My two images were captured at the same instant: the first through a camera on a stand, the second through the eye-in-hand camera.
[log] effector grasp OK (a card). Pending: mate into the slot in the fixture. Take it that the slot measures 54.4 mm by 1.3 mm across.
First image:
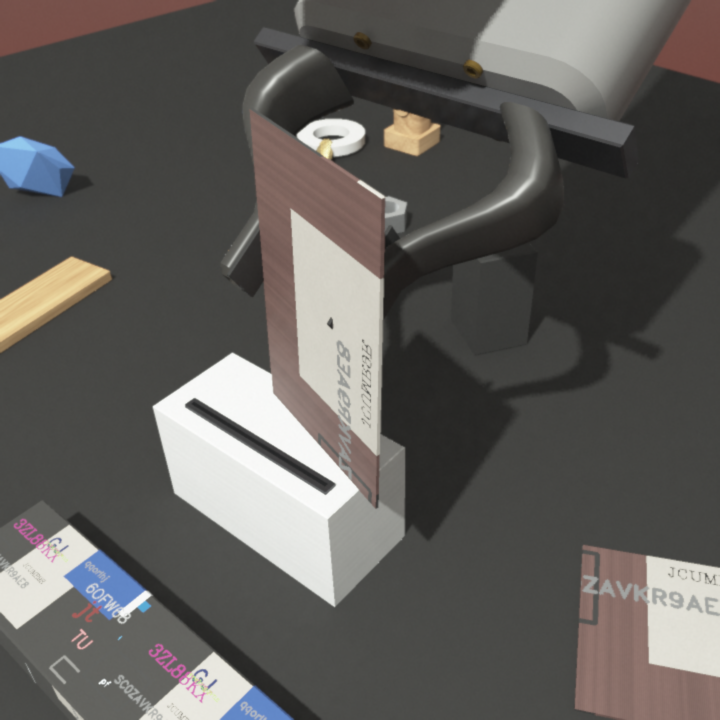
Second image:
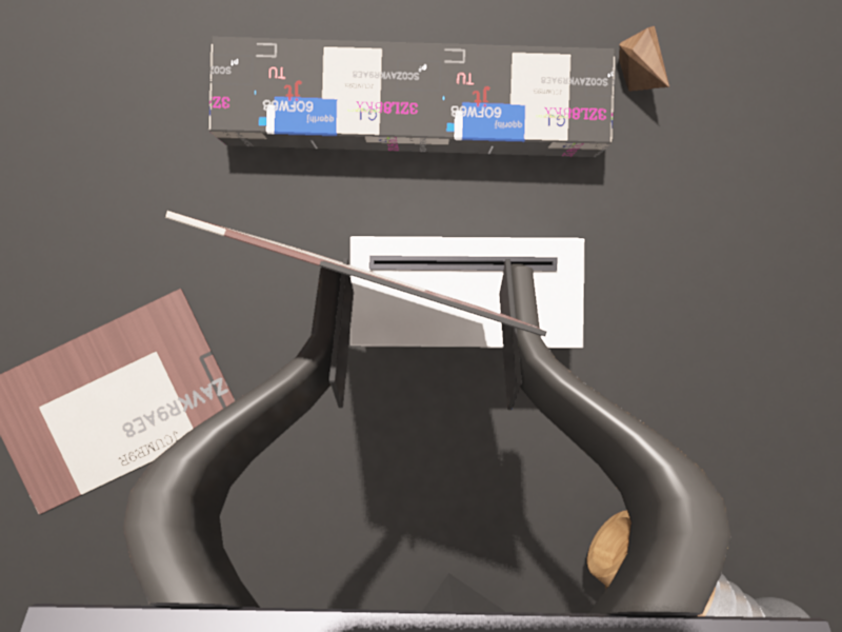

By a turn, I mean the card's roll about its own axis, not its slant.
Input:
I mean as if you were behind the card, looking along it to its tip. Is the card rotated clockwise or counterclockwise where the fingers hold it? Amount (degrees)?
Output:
Clockwise, 17°
